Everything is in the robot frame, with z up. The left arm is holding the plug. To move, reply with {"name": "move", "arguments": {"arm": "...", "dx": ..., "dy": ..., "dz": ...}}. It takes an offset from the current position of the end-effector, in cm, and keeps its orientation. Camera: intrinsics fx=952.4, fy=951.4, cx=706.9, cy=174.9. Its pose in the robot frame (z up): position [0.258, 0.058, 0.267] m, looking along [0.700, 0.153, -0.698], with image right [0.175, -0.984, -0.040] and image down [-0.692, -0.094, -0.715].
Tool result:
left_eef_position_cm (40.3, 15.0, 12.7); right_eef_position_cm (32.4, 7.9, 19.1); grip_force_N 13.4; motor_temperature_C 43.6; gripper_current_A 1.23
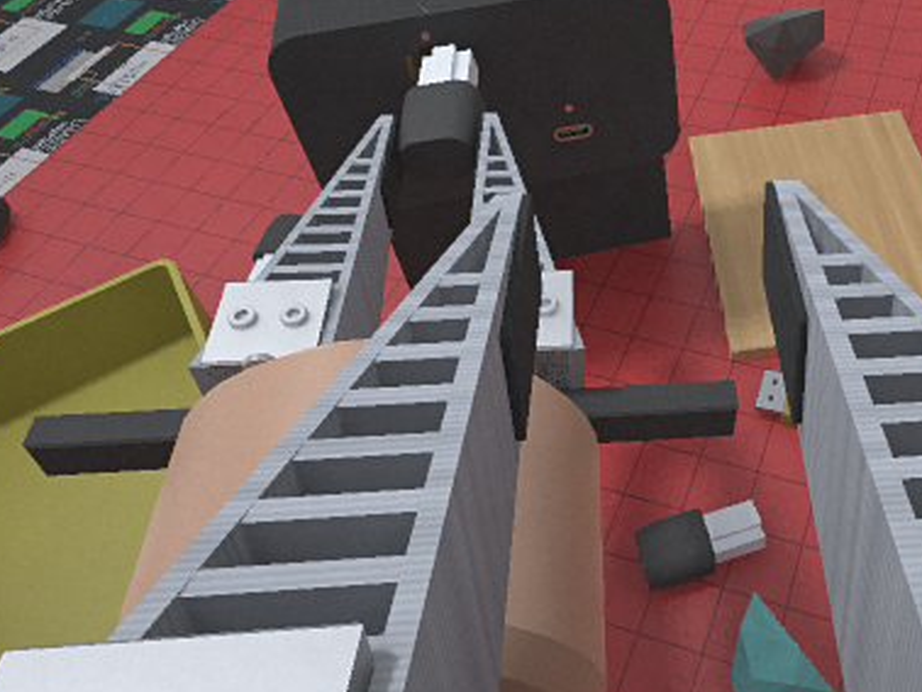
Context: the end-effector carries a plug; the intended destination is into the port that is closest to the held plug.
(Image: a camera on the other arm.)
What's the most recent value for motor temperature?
43.6 C
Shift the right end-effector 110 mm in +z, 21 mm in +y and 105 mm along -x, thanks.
{"name": "move", "arguments": {"arm": "right", "dx": -10.5, "dy": 2.1, "dz": 11.0}}
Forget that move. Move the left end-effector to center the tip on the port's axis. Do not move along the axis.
{"name": "move", "arguments": {"arm": "left", "dx": -0.2, "dy": 0.4, "dz": -0.1}}
